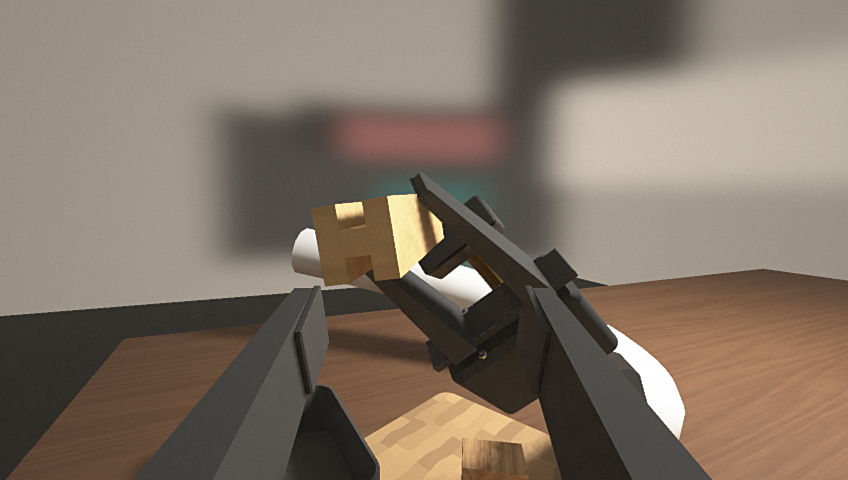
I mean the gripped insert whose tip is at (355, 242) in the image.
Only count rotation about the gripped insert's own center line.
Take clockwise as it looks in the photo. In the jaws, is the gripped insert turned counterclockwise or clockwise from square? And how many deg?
clockwise, 31°
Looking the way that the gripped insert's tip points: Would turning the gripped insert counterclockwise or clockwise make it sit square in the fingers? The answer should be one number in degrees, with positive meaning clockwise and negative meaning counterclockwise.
31
